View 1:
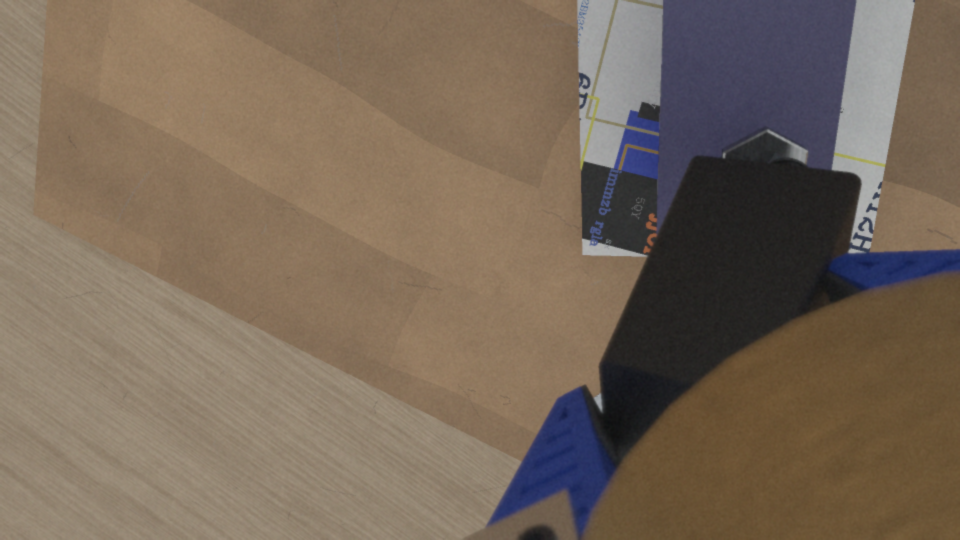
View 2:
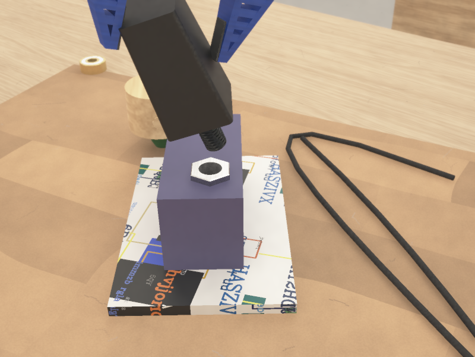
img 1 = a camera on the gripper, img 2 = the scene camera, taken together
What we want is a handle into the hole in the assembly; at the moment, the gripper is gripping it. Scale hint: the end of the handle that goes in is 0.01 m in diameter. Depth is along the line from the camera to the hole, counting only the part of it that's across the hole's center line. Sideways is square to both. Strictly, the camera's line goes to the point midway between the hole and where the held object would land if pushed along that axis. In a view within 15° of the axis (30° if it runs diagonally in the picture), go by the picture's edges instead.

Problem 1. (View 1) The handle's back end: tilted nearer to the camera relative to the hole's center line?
No
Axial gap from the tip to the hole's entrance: 11 mm
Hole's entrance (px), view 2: (210, 168)

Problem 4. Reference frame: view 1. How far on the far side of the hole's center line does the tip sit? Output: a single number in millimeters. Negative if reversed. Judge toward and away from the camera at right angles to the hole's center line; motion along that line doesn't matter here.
-1
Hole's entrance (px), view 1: (763, 173)
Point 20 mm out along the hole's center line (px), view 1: (776, 206)
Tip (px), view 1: (787, 177)
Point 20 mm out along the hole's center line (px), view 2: (208, 129)

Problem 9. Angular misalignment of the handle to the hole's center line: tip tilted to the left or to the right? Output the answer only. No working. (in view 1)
Right

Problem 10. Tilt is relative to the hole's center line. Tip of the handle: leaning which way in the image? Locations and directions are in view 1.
Right

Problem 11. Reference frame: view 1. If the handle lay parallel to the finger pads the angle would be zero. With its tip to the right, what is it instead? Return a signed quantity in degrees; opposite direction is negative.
39
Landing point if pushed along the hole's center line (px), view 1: (779, 161)
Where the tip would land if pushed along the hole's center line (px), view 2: (217, 164)
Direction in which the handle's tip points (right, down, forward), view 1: [0.51, -0.58, 0.64]
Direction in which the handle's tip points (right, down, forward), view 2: [0.32, 0.66, 0.68]
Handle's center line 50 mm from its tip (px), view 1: (719, 333)
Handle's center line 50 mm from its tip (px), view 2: (171, 53)
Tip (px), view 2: (216, 144)
